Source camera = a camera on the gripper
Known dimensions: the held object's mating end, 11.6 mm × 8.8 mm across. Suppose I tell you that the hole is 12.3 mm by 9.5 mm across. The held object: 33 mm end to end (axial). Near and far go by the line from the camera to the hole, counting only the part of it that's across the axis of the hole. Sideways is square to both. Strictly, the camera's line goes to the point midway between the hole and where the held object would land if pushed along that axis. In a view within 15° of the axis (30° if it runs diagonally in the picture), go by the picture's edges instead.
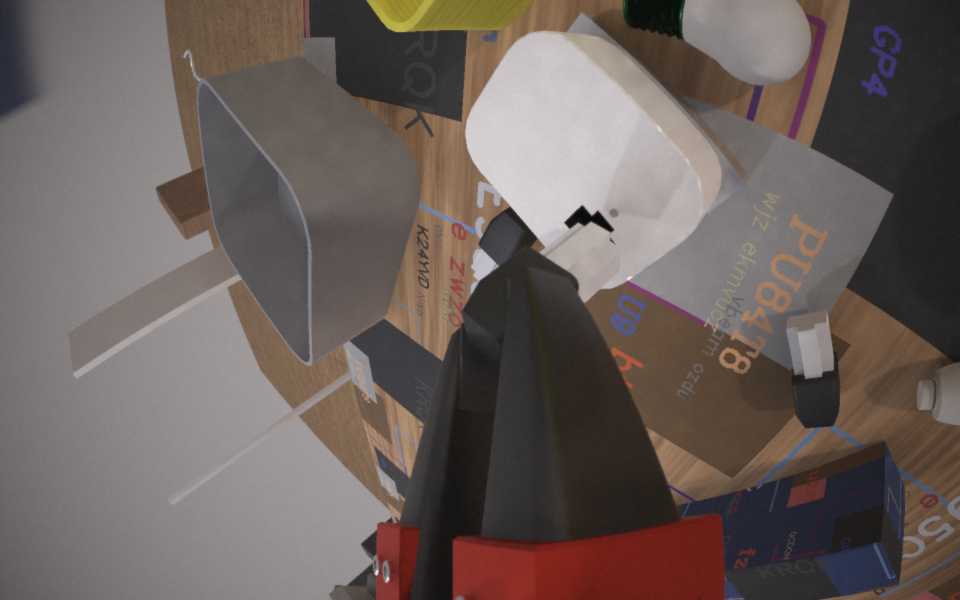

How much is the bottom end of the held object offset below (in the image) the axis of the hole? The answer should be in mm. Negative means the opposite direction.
+3
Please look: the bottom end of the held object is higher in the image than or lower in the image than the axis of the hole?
lower
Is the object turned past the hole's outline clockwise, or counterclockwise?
counterclockwise
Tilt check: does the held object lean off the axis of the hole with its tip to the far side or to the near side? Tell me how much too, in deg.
18° to the near side
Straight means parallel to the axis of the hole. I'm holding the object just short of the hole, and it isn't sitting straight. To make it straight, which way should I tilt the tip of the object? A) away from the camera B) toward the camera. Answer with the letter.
A
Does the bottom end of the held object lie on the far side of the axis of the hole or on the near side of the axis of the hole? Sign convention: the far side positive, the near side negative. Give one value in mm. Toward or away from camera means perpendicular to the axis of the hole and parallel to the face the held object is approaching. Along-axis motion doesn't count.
-4
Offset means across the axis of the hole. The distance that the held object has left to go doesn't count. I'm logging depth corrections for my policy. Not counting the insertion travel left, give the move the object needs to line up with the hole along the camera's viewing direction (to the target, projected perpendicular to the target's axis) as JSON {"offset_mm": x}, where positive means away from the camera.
{"offset_mm": 4}
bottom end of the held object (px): [599, 246]
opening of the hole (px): [590, 234]
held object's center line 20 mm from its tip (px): [534, 300]
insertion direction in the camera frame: [0.64, -0.46, 0.61]
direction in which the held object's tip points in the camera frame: [0.74, -0.57, 0.35]
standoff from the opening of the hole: 6 mm
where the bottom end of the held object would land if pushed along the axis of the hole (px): [611, 236]
